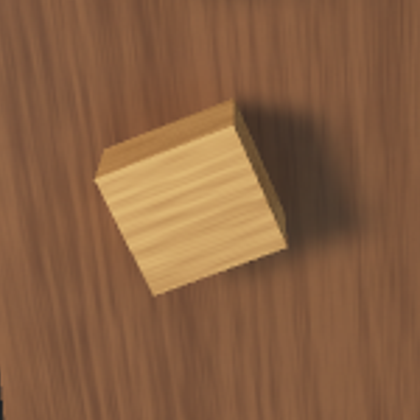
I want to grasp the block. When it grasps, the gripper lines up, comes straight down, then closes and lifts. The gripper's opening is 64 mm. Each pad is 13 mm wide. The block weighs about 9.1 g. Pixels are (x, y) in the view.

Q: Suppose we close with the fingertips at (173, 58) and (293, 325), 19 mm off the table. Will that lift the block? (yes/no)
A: no
